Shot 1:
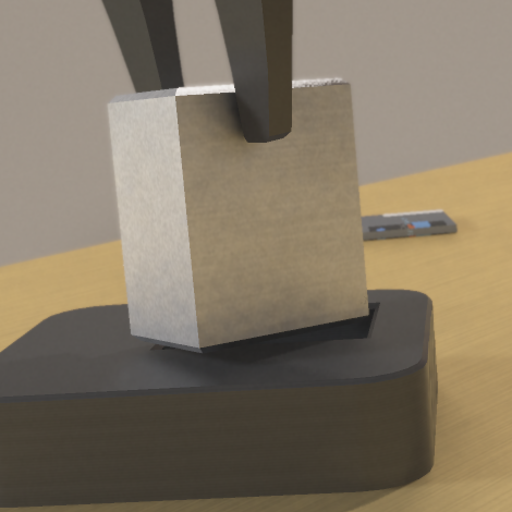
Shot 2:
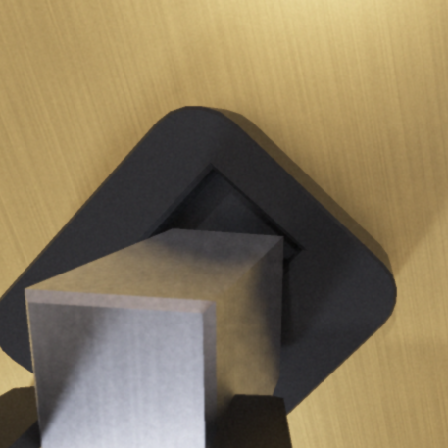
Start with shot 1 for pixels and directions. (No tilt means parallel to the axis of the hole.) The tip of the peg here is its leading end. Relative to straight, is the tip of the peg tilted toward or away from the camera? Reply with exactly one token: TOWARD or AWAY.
TOWARD

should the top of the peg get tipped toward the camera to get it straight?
yes

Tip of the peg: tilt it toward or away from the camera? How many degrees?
Away, 4°

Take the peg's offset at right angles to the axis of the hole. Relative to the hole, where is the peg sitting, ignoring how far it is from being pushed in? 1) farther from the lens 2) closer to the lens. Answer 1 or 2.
2

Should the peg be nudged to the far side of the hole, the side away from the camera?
Yes

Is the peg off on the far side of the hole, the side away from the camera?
No

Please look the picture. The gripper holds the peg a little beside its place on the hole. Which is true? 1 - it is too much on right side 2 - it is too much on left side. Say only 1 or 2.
2

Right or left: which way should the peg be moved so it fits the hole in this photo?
right

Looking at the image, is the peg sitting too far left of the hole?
Yes
